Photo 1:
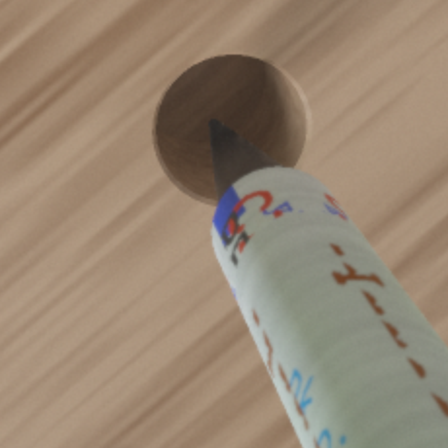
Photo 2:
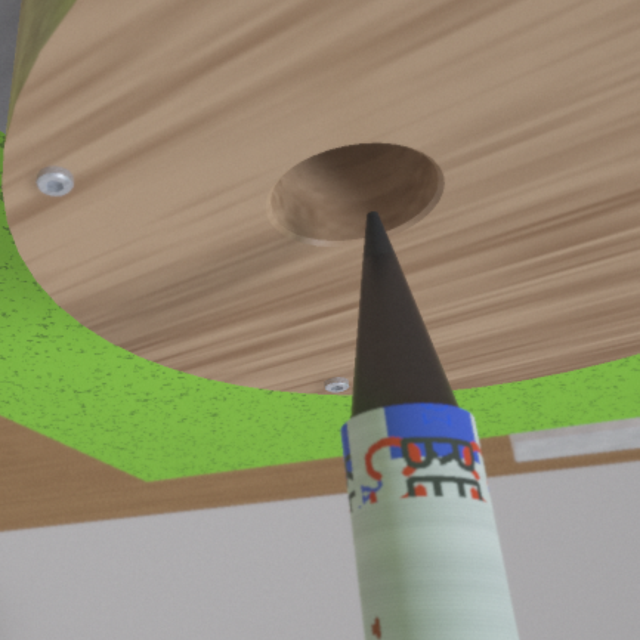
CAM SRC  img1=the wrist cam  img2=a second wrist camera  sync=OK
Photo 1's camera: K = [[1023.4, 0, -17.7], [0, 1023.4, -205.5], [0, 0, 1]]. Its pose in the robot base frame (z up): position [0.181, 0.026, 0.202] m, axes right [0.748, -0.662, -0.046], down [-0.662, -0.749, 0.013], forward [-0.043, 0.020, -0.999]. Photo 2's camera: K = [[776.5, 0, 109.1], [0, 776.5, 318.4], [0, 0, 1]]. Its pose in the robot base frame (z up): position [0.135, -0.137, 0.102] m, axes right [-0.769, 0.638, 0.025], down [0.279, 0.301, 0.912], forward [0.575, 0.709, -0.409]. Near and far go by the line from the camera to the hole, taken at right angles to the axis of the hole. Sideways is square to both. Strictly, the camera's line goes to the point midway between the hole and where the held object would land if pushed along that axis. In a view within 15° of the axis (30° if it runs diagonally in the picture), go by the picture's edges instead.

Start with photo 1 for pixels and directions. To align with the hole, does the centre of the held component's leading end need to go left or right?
right

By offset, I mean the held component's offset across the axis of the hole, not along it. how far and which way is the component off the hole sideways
2.0 mm left
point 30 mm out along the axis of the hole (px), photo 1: (291, 223)

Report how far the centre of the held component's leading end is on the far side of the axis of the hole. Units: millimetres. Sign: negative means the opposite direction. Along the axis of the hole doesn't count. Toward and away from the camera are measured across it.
-3.1
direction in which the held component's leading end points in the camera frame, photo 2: [0.03, -0.88, 0.47]
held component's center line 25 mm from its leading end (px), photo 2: (396, 365)
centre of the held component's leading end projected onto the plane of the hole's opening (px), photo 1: (211, 120)
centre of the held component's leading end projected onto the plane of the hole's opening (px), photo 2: (371, 207)
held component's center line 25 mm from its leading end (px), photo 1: (257, 198)
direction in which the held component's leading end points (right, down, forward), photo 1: [-0.01, -0.08, 1.00]
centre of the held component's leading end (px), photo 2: (372, 214)
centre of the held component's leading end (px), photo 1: (213, 123)
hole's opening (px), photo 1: (232, 130)
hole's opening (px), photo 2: (352, 199)
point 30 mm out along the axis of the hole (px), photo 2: (379, 385)

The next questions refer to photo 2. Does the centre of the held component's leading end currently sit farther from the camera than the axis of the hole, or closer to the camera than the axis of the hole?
farther

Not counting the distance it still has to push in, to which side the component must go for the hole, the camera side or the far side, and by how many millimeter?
To the camera side, 2.8 mm.
